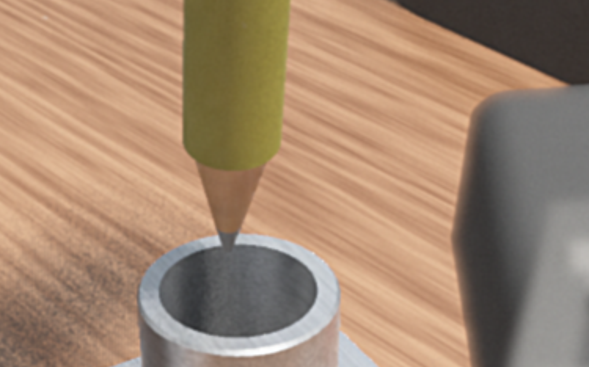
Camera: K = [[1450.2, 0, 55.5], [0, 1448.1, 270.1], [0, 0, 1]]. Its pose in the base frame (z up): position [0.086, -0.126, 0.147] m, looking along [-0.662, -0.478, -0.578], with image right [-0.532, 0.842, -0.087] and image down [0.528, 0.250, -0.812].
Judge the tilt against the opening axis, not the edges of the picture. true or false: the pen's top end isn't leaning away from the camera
true
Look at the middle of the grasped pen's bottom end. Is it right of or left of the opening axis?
left
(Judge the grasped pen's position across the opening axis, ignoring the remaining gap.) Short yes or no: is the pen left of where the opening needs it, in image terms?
Yes
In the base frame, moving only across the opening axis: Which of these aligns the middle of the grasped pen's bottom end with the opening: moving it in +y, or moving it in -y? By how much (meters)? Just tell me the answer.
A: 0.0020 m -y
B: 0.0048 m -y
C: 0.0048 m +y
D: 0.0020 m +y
D
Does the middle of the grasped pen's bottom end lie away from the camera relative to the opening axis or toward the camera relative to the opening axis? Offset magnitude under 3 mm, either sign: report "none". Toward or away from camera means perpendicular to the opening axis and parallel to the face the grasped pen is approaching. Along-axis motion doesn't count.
none
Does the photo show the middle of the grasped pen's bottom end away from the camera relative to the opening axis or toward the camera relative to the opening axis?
away
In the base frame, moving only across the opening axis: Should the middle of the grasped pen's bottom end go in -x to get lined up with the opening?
no
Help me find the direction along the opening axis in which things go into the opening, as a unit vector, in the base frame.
[0.00, 0.00, -1.00]
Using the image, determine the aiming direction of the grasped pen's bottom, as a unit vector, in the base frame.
[-0.11, -0.11, -0.99]
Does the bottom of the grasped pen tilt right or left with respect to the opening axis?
left
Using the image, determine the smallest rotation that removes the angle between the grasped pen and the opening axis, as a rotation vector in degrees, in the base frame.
[6, -6, 0]
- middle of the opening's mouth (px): [237, 289]
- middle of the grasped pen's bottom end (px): [227, 249]
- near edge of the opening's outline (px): [238, 338]
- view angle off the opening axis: 54°
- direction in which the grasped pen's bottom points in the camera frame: [0.06, 0.72, 0.70]
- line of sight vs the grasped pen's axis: 47°
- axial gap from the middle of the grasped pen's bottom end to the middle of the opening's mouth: 0.0039 m
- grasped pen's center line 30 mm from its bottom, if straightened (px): [222, 9]
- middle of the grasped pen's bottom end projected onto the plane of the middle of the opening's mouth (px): [228, 277]
